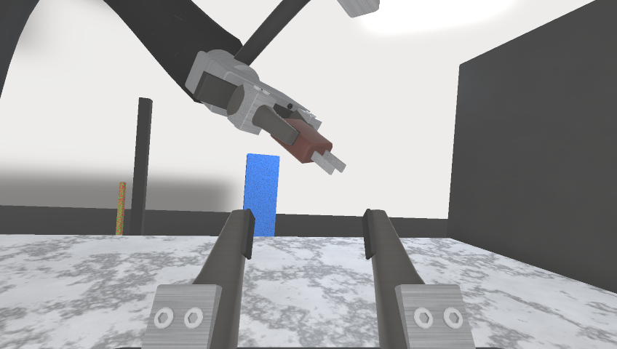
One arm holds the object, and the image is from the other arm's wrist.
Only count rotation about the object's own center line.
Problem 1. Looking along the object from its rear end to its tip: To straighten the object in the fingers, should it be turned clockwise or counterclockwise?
Counterclockwise
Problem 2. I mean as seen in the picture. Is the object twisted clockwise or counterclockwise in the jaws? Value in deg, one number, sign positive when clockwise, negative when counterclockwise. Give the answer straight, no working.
-12
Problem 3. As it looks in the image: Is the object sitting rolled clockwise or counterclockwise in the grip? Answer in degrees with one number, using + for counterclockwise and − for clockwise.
12
